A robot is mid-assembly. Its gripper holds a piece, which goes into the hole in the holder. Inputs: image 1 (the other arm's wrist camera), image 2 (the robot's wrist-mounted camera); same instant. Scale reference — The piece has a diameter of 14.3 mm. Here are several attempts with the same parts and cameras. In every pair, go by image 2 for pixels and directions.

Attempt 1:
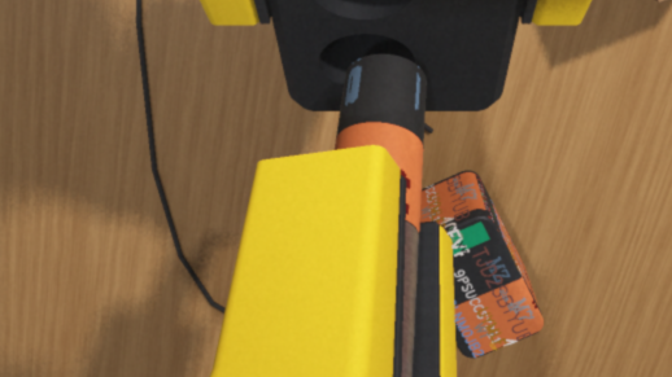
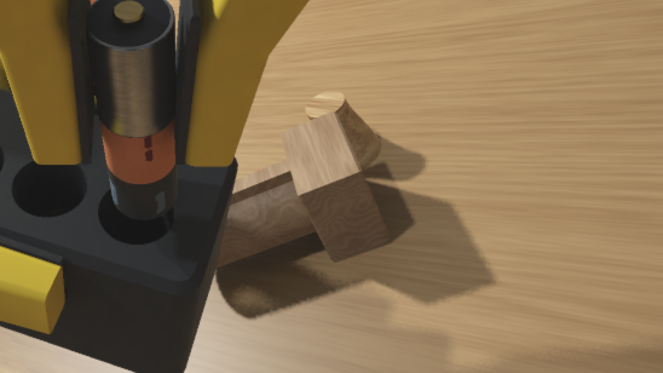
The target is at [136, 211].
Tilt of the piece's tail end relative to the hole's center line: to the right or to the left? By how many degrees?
left, 3.9 deg
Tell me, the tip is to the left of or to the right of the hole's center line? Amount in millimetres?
right, 1.6 mm
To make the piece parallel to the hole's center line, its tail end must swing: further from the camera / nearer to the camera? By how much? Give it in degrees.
further, 2.9 deg
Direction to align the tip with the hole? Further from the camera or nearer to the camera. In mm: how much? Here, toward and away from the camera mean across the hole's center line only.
nearer, 3.1 mm
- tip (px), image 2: [144, 193]
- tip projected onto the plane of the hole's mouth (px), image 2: [144, 200]

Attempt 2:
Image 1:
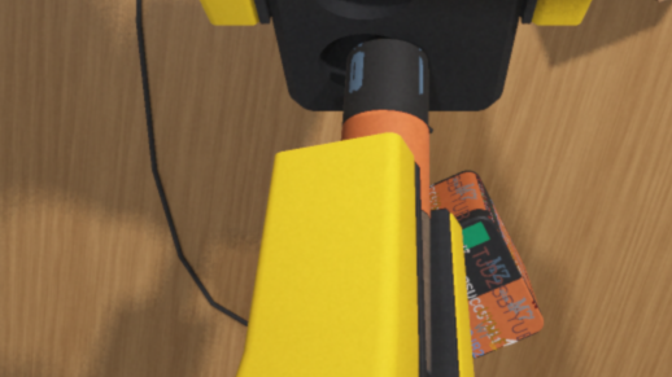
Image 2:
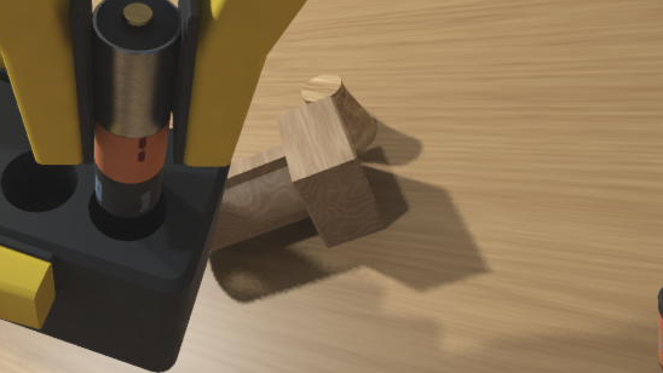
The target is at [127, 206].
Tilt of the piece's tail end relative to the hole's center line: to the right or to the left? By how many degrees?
right, 1.4 deg
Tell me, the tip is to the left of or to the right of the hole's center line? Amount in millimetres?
left, 0.1 mm
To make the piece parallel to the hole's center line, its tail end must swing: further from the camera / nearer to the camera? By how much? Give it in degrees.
further, 1.8 deg
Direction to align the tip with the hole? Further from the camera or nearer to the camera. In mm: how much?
nearer, 3.9 mm
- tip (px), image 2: [127, 190]
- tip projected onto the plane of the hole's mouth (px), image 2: [127, 191]

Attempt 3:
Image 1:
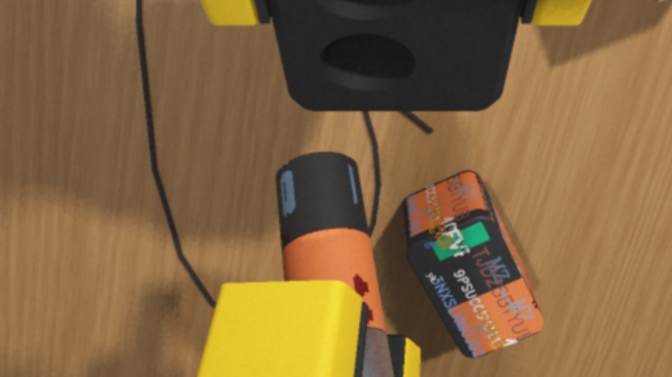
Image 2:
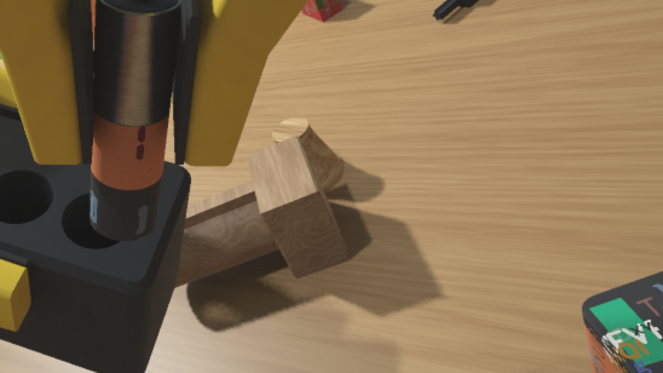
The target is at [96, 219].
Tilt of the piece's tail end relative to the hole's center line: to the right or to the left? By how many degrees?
right, 2.6 deg
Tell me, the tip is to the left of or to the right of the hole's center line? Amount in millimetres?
right, 6.0 mm
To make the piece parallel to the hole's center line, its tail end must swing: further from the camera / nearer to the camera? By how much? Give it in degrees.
nearer, 10.5 deg
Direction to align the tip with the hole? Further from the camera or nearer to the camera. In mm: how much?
further, 11.6 mm
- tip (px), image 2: [123, 218]
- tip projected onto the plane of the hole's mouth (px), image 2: [122, 259]

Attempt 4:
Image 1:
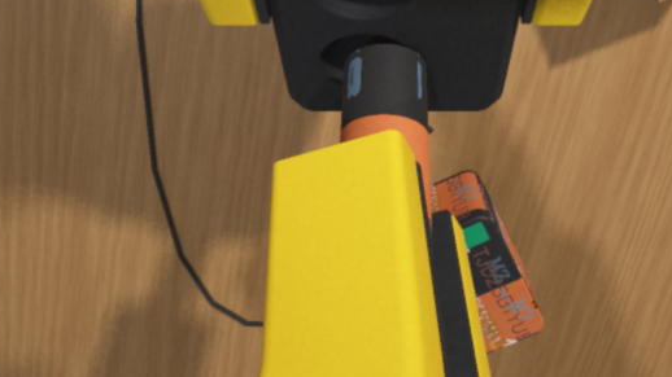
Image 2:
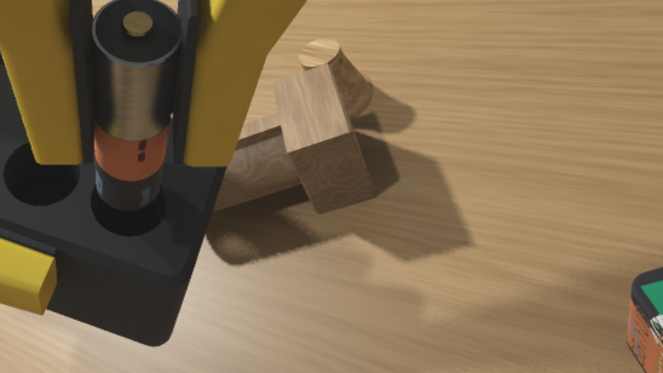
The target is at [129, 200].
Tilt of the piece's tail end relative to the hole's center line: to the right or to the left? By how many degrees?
0.0 deg
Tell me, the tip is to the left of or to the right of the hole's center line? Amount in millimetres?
left, 0.5 mm
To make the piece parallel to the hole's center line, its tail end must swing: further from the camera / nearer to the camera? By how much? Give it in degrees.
0.0 deg
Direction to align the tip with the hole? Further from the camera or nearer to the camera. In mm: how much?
nearer, 3.6 mm
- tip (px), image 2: [128, 182]
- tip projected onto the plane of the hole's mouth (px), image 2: [127, 186]
